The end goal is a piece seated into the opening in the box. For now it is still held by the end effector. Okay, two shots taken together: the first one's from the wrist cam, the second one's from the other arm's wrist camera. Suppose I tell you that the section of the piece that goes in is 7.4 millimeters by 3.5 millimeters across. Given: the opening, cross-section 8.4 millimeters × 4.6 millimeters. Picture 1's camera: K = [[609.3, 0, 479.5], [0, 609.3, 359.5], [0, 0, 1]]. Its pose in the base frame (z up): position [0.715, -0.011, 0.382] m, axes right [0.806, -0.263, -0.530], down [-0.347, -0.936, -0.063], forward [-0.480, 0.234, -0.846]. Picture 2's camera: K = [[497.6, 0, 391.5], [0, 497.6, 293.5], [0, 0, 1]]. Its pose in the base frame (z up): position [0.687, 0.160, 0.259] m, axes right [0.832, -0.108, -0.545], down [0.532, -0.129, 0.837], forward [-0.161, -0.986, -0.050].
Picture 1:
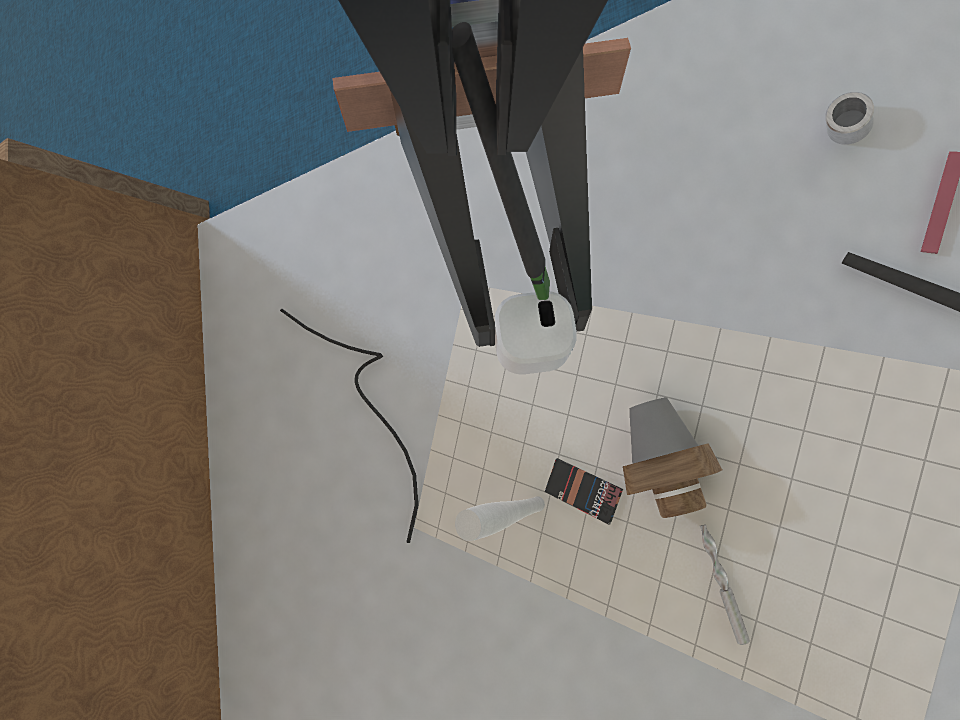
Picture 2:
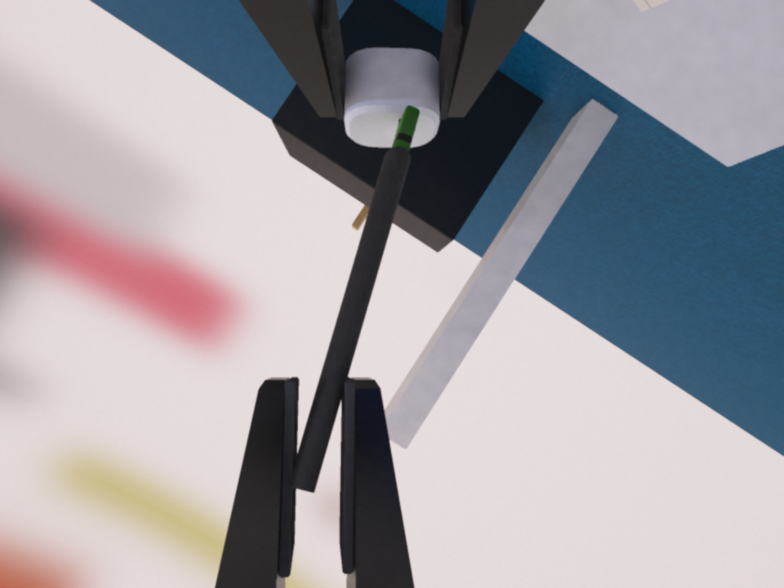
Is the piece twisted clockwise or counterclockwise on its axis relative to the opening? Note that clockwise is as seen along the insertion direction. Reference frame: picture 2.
clockwise

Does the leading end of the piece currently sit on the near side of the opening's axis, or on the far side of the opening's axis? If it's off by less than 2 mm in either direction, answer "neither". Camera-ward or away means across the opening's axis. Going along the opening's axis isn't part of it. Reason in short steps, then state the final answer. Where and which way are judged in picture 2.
Picture 2: tip at [409, 116], opening at [407, 125]
Picture 1: tip at [544, 290], opening at [546, 313]
Let g be the gap along the axis, d the offset away from picture 2's camera, and s the offset to the right in picture 2
s ≈ 0.6 mm
In picture 2 it looks -2.0 mm out along the axis: 0.9 g + 0.44 d = -2.0
In picture 1 it looks 6.5 mm out along the axis: 0.33 g - 0.82 d + 0.46 s = 6.5
Solving: g = 1.2 mm, d = -7.1 mm
So: near side

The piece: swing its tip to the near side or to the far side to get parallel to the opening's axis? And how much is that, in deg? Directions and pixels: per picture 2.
18° to the near side

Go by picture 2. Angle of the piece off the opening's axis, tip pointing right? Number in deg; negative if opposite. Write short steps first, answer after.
Tip at [409, 116]
50 mm back along its center line: [355, 302]
If it were straight, that would be at [409, 325]
The difference has a component of 50.9 px left
At about 4.68 px/mm, that's 50.9 / 4.68 = 10.9 mm
Its tail end leans asin(10.9 / 50) = 13° that way, so its tip points right
So: 13

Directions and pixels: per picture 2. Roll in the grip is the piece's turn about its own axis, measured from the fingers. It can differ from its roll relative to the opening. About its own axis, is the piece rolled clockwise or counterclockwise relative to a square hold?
clockwise
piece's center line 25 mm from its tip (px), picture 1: [526, 238]
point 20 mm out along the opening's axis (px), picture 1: [554, 290]
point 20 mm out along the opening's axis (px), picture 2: [407, 201]
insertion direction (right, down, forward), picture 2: [0.00, -0.99, 0.13]
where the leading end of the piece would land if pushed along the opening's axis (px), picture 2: [409, 111]
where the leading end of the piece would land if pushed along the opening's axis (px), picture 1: [543, 291]

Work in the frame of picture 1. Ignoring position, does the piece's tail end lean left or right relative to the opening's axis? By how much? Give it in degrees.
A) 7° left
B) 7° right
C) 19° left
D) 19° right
C

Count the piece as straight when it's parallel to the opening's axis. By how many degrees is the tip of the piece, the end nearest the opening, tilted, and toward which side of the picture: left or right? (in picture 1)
19° to the right
